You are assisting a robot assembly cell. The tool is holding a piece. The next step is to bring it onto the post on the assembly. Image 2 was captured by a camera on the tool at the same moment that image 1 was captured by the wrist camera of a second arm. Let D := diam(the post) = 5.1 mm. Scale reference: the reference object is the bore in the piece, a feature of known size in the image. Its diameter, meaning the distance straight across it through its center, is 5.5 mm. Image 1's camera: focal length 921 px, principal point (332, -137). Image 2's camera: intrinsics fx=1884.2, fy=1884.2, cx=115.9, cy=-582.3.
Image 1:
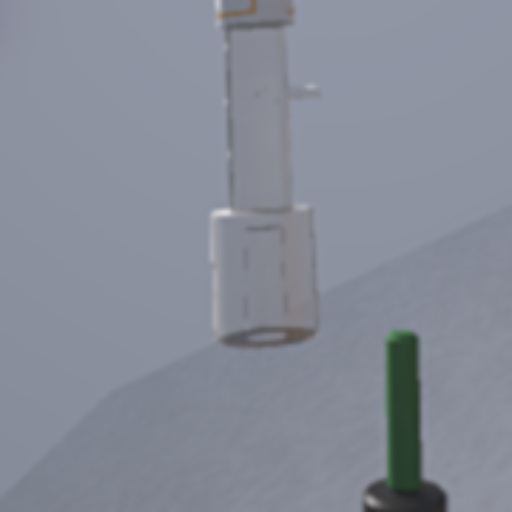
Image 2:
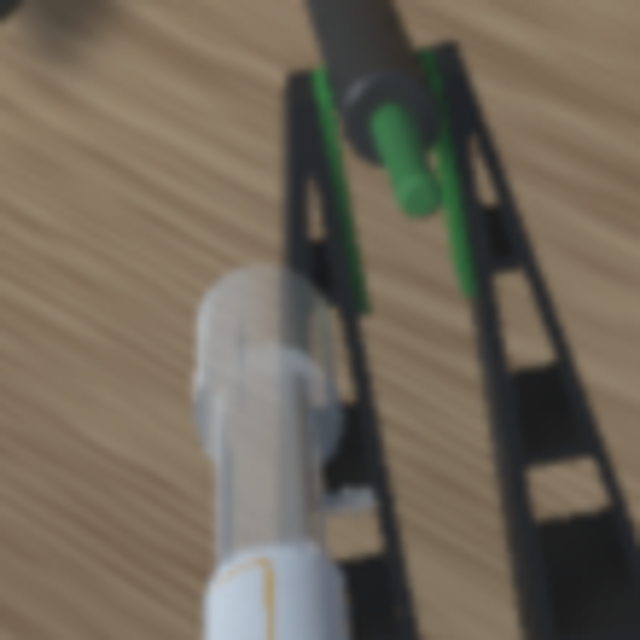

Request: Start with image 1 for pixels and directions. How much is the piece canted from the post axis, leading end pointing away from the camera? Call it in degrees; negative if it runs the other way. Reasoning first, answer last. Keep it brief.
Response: If it were straight, the piece would be seen about 79° from end-on
It's seen about 80° from end-on
Its tail end leans 80 - 79 = 1° further from the camera, so its leading end points nearer to the camera
=> -1

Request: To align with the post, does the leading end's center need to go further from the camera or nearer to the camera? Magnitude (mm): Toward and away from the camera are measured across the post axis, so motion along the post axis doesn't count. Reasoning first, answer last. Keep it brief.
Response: Image 1: leading end at (267, 336), post at (402, 331)
Image 2: leading end at (264, 329), post at (421, 200)
Let g be the gap along the axis, d the offset away from image 1's camera, and s the offset to the right in image 1
s ≈ -19.4 mm
In image 1 it looks -0.9 mm out along the axis: 0.98 g + 0.19 d + 0.01 s = -0.9
In image 2 it looks 6.8 mm out along the axis: 0.44 g - 0.89 d + 0.14 s = 6.8
Solving: g = 1.2 mm, d = -10.1 mm
=> further, 10.1 mm

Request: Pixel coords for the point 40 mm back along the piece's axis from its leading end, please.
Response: (256, 45)

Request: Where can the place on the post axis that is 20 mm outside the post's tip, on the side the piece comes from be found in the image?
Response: (399, 190)

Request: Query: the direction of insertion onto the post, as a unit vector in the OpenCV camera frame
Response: [0.00, 0.96, -0.27]

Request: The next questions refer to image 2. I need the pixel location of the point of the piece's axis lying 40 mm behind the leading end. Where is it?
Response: (274, 567)

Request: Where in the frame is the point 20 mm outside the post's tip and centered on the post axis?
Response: (454, 292)

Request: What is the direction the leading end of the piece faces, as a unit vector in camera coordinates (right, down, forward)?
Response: [0.06, -0.04, 1.00]

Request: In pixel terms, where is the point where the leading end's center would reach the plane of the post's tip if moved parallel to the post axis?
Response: (263, 323)

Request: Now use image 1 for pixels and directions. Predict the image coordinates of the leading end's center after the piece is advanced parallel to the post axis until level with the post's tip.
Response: (266, 347)
